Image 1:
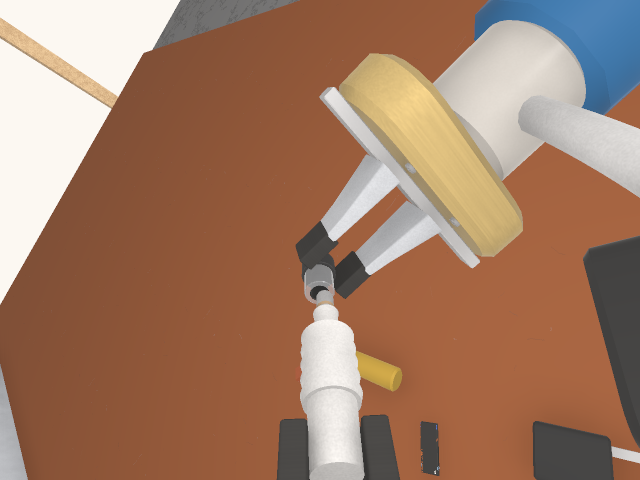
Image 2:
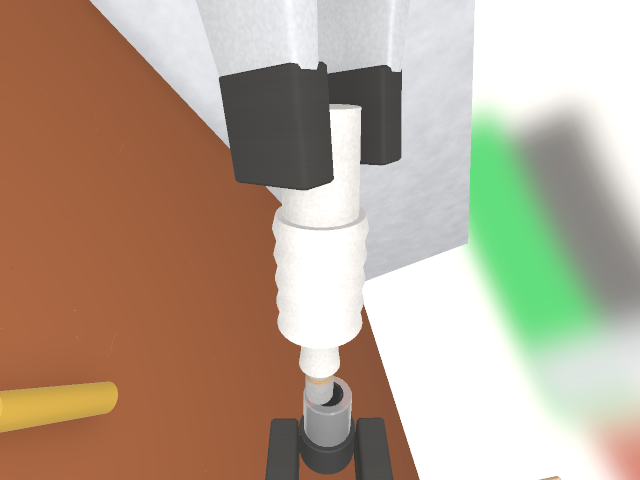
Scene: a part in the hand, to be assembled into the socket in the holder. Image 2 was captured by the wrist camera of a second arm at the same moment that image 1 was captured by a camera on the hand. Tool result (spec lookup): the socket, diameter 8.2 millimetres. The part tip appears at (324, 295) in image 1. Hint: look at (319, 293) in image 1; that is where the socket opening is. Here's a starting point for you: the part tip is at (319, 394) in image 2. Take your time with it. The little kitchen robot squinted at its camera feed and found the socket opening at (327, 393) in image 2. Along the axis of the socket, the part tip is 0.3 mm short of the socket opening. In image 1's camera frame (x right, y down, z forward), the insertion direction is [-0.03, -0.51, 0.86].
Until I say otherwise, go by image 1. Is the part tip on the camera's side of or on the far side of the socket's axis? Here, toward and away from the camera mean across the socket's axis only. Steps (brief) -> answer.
Image 1: tip at (324, 295), socket at (319, 293)
Image 2: tip at (319, 394), socket at (327, 393)
Let g be the gap along the axis, d the offset away from image 1's camera, and s the offset to the right in image 1
s ≈ 2.2 mm
In image 1 it looks 1.2 mm out along the axis: 0.64 g + 0.77 d - 0.01 s = 1.2
In image 2 it looks -2.4 mm across the axis (right is positive): -0.8 d - 0.6 s = -2.4
Solving: g = 0.3 mm, d = 1.3 mm
=> Far side
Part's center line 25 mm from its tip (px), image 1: (327, 335)
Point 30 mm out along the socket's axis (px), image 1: (322, 342)
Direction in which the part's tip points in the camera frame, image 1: [-0.03, -0.51, 0.86]
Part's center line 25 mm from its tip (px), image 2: (319, 324)
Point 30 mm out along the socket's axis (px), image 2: (329, 307)
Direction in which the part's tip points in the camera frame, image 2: [-0.01, 0.91, 0.42]
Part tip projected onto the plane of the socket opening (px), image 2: (319, 395)
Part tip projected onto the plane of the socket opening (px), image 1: (324, 295)
